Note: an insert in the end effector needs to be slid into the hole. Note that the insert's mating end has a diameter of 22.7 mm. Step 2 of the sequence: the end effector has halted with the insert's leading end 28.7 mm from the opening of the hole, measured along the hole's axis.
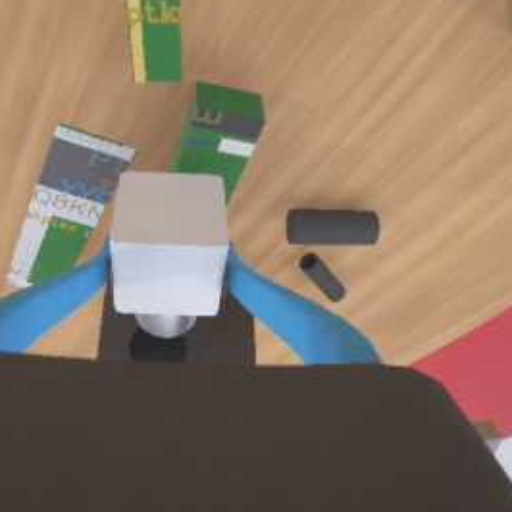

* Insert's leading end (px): [166, 314]
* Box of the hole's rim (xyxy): [129, 321, 187, 374]
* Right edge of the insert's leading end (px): [194, 315]
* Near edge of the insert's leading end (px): [164, 337]
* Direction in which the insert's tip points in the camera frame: [-0.02, 0.74, 0.67]
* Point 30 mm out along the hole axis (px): [160, 315]
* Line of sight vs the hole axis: 24°
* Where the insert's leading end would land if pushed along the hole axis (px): [163, 345]

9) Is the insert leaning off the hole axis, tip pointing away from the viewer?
No

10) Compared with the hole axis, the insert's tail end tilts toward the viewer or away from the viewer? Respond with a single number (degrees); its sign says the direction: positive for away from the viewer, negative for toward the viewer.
10
